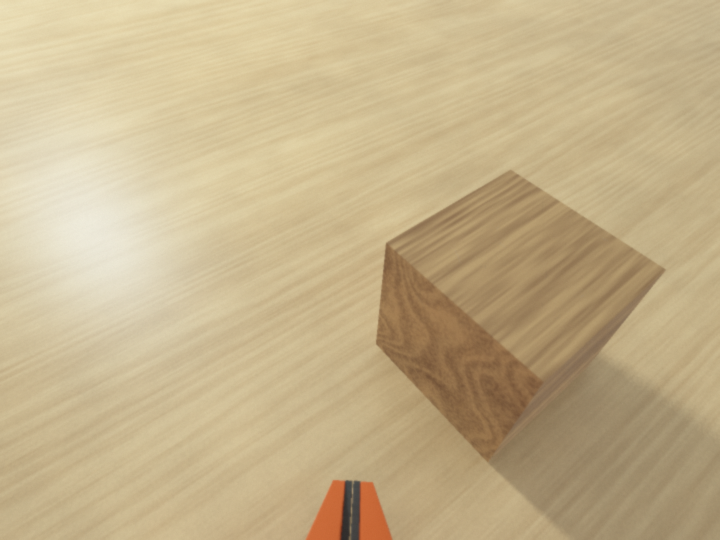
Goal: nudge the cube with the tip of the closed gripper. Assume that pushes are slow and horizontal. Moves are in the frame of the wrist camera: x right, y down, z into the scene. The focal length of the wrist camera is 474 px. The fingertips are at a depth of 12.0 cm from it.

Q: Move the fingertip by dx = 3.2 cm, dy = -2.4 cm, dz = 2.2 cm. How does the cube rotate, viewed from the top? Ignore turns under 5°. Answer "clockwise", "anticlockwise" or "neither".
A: neither
